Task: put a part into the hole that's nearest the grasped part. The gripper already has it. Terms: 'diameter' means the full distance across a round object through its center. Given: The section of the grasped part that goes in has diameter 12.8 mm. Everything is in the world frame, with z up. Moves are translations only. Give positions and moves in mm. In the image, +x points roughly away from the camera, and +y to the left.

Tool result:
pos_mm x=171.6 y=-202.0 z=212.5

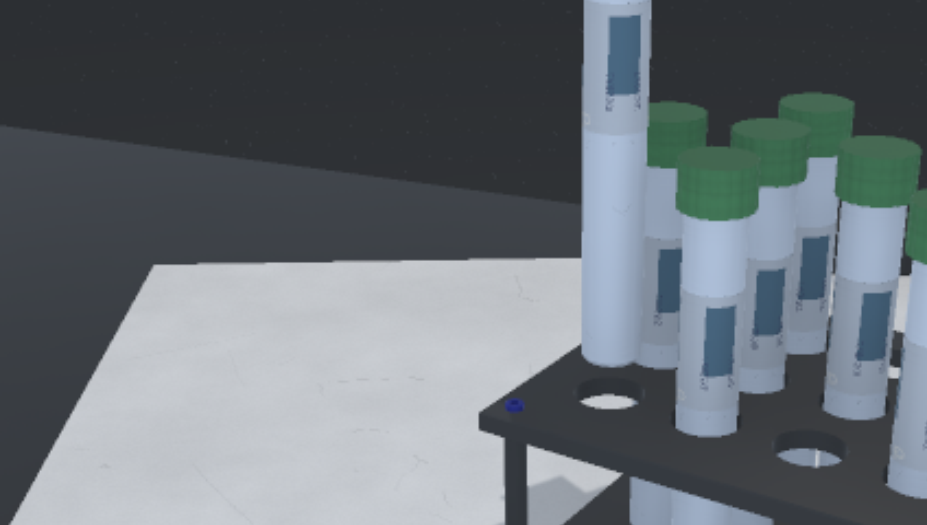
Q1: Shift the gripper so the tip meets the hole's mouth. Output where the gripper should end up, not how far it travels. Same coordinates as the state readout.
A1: x=171.5 y=-201.8 z=203.6
